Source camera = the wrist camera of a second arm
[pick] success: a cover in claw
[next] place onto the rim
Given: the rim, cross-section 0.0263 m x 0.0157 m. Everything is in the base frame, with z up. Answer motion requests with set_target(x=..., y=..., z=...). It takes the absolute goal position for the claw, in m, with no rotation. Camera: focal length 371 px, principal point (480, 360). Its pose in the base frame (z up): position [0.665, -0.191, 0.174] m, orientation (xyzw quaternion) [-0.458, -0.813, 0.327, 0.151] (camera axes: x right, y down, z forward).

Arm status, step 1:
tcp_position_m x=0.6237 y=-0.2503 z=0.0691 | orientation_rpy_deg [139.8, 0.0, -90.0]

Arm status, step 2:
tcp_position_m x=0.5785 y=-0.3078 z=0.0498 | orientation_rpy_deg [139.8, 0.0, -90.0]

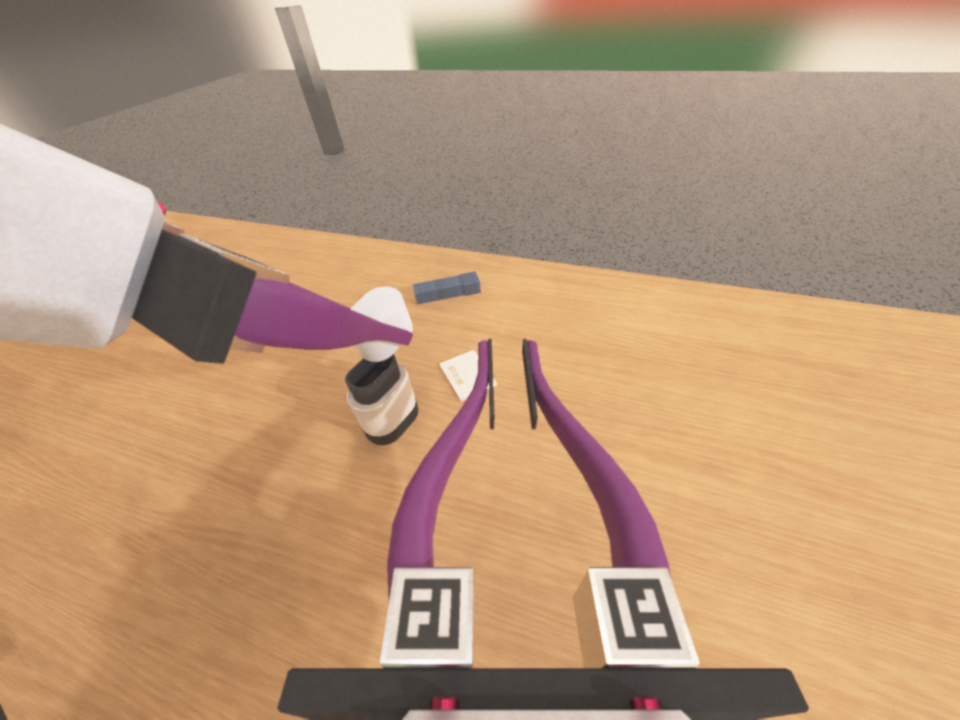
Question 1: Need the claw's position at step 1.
x=0.6237 y=-0.2503 z=0.0691
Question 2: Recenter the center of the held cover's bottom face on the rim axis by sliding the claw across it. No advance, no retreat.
set_target(x=0.5964, y=-0.3021, z=0.0498)
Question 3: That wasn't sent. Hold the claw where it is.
set_target(x=0.5785, y=-0.3078, z=0.0498)
